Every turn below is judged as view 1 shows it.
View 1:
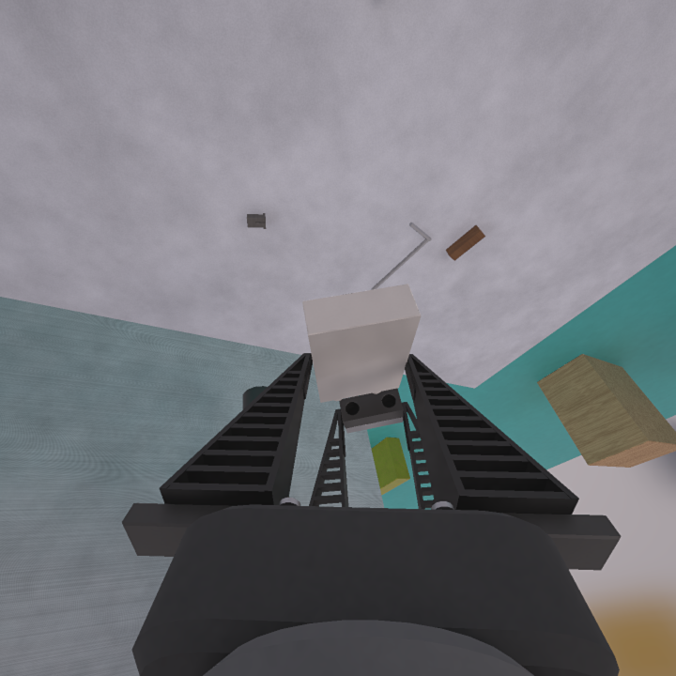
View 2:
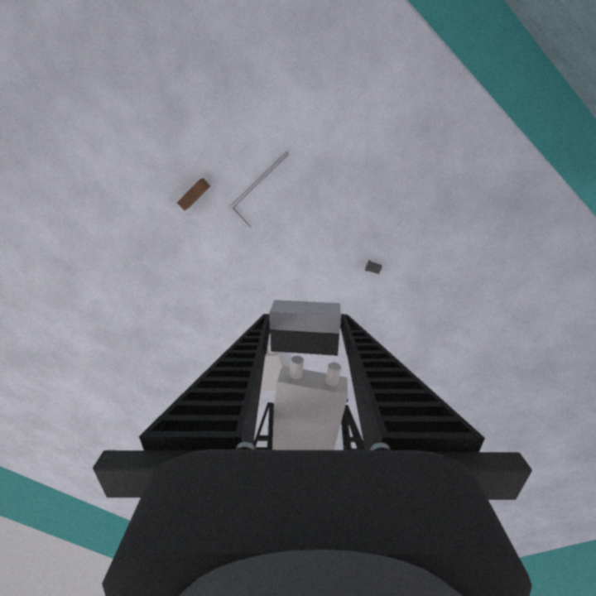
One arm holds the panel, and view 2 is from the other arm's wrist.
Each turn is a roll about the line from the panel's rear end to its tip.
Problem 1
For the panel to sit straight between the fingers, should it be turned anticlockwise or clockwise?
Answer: Clockwise
